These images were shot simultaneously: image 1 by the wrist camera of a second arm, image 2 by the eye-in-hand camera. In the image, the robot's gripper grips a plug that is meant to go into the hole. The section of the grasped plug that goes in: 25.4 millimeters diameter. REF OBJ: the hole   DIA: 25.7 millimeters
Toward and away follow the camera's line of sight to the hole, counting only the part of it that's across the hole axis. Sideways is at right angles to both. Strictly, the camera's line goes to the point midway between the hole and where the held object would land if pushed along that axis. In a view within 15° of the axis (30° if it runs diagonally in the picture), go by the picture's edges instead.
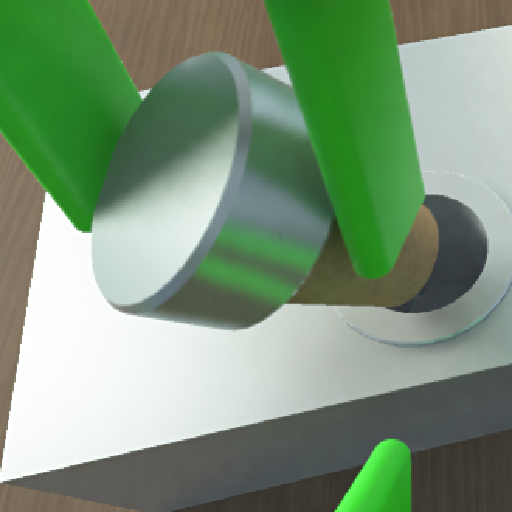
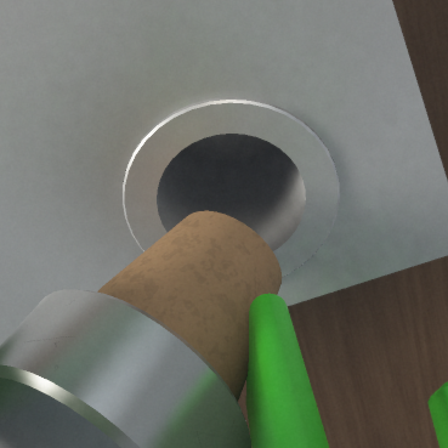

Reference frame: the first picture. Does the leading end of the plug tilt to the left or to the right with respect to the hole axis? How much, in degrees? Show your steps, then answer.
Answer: Leading end at [398, 253]
30 mm back along its center line: [234, 200]
If it were straight, that would be at [341, 152]
The difference has a component of 121.4 px to the left
At about 7.67 px/mm, that's 121.4 / 7.67 = 15.8 mm
Its back end leans asin(15.8 / 30) = 32° that way, so its leading end points to the right
Final answer: right, 32°
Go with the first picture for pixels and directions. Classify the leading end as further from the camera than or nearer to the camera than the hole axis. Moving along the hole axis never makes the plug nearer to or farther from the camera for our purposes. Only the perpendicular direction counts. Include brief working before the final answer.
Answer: The first picture: leading end at [398, 253], hole at [420, 251]
The second picture: leading end at [229, 256], hole at [231, 200]
Let g be the gap along the axis, d the offset away from the first picture's camera, and s the offset to the right in the first picture
s ≈ -3.7 mm
In the first picture it looks 1.2 mm out along the axis: 0.52 g + 0.86 d + 0.02 s = 1.2
In the second picture it looks 9.0 mm out along the axis: 0.51 g - 0.7 d - 0.5 s = 9.0
Solving: g = 8.8 mm, d = -3.8 mm
Final answer: nearer
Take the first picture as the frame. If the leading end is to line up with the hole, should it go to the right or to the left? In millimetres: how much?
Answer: right, 3.7 mm
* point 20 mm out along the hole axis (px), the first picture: [392, 194]
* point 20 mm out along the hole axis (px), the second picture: [234, 271]
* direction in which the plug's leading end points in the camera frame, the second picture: [0.49, -0.51, 0.70]
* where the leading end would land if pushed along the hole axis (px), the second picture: [227, 227]
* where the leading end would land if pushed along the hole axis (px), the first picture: [411, 275]
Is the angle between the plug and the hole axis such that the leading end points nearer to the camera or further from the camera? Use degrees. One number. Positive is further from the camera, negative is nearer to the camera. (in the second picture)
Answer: -13
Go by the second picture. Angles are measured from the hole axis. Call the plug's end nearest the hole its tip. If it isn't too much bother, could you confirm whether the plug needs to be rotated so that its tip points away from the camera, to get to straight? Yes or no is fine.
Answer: Yes
